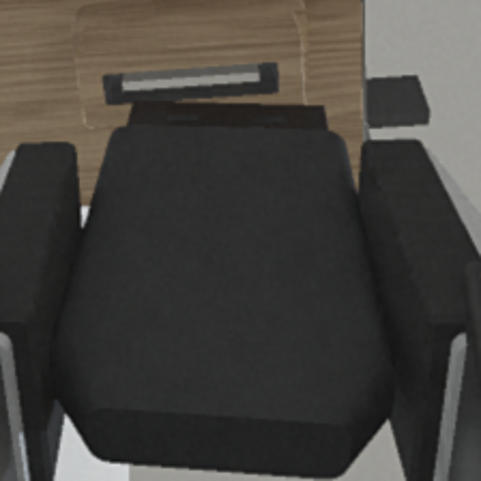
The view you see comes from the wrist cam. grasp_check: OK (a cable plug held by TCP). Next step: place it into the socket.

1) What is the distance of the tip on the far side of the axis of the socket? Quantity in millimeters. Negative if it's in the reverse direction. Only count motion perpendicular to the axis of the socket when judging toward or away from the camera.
-1.0
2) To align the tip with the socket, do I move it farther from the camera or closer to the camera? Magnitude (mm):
1.0 mm farther
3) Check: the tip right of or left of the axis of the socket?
right
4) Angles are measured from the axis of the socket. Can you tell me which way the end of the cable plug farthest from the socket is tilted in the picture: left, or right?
Left
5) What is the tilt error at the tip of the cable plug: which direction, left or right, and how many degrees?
Right, 4°
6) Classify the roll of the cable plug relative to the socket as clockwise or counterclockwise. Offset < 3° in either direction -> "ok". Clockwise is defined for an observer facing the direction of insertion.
clockwise
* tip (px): (227, 117)
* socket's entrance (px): (190, 84)
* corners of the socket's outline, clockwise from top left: (101, 74), (278, 61), (279, 93), (106, 105)
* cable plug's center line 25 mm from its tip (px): (223, 234)
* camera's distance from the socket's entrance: 12.3 cm
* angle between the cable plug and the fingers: 4°
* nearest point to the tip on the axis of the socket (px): (190, 123)
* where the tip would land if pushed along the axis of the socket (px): (224, 77)
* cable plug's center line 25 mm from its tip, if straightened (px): (237, 232)
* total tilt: 4°
